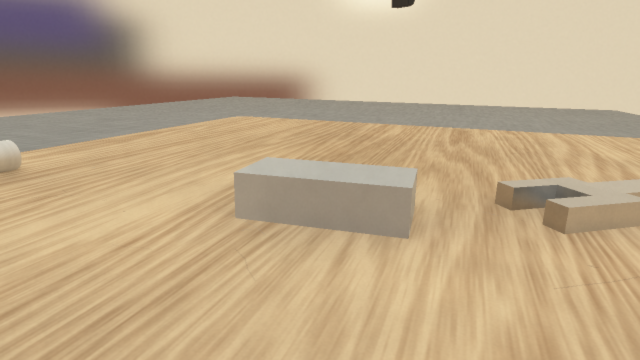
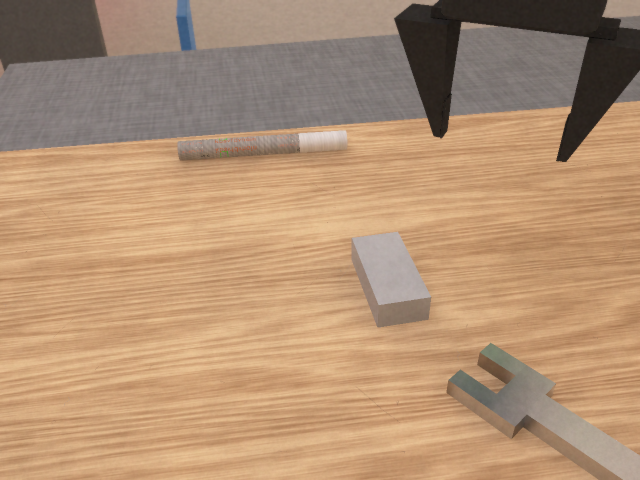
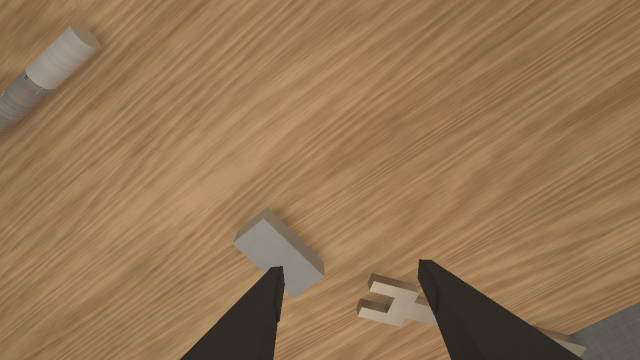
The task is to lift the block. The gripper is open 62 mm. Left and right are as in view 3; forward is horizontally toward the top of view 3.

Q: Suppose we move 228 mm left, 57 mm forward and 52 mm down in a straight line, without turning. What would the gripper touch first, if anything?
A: Nothing
